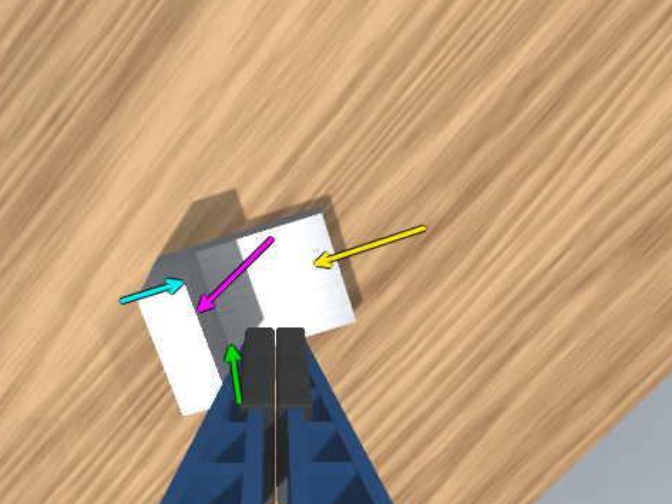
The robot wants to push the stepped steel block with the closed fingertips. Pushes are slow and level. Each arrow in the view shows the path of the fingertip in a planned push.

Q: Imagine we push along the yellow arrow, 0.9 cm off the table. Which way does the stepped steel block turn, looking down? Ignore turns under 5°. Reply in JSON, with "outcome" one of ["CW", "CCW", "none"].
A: {"outcome": "none"}
